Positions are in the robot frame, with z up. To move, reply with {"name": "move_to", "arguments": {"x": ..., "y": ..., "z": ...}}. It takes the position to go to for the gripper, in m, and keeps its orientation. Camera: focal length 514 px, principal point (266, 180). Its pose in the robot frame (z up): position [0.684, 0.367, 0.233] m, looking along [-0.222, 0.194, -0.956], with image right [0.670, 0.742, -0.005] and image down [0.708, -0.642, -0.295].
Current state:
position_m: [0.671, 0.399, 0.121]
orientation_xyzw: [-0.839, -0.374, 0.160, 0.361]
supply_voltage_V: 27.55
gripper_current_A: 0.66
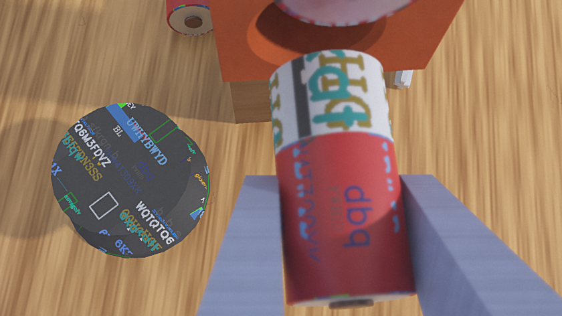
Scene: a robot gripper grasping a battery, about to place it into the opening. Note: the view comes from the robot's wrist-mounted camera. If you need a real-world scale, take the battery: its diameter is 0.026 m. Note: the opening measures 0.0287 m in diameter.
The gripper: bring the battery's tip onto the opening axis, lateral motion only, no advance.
{"name": "move_to", "arguments": {"x": 0.670, "y": 0.398, "z": 0.122}}
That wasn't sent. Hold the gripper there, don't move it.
{"name": "move_to", "arguments": {"x": 0.671, "y": 0.399, "z": 0.121}}
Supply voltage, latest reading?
27.55 V
